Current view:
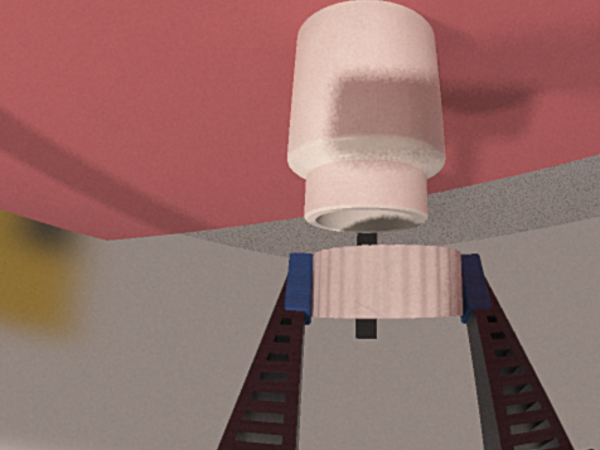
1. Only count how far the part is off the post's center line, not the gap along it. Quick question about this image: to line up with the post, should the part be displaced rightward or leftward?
It should be displaced leftward.
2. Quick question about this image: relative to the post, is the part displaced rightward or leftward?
It's displaced rightward.
